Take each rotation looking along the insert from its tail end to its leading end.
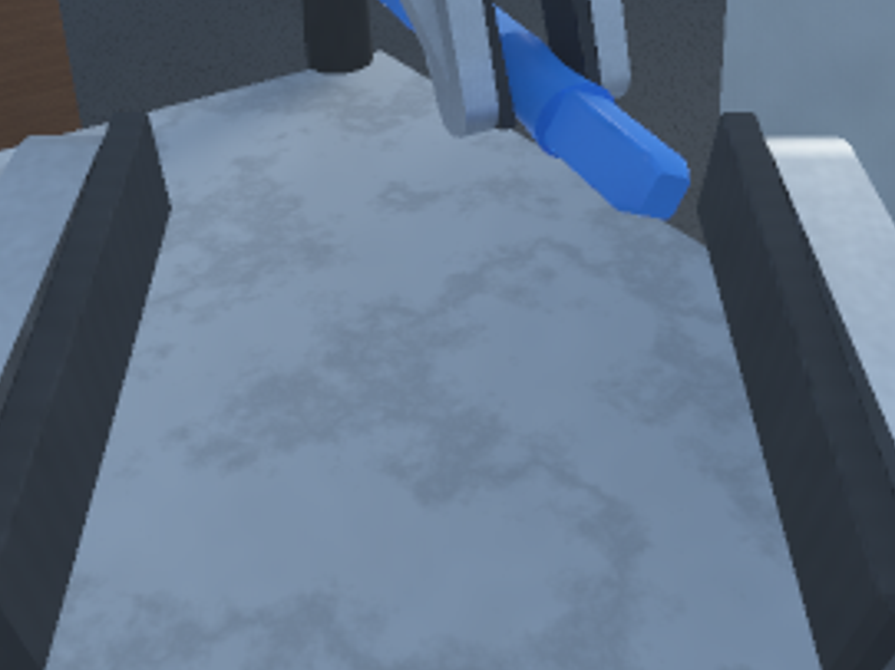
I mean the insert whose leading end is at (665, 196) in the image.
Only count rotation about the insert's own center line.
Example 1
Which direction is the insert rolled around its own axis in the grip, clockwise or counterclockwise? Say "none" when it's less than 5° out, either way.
Counterclockwise
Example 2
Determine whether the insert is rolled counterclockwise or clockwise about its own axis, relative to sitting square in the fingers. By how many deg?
27° counterclockwise
